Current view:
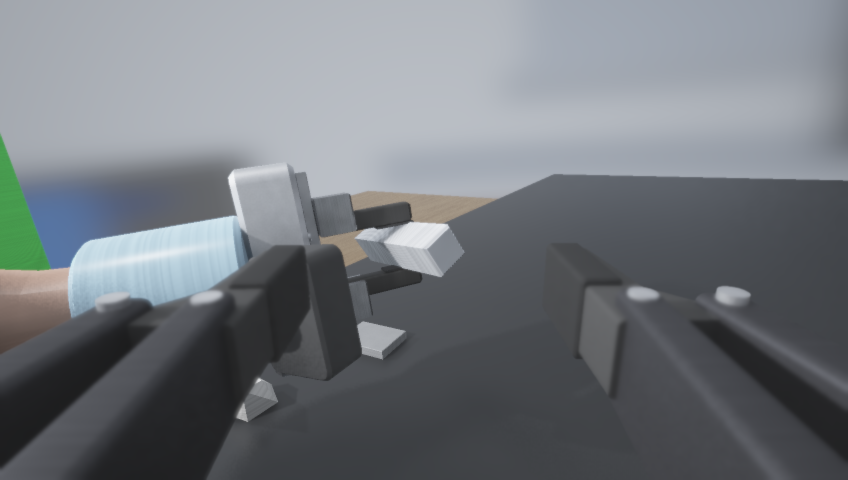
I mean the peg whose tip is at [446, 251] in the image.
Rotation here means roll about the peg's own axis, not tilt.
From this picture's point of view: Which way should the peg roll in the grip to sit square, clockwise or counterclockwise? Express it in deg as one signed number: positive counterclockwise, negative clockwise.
-26.2
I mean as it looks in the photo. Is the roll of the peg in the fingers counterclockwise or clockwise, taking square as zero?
counterclockwise
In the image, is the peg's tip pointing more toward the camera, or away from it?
toward
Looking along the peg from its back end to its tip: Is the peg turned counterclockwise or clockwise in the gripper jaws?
clockwise
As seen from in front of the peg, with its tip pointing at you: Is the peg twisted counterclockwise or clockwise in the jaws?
counterclockwise
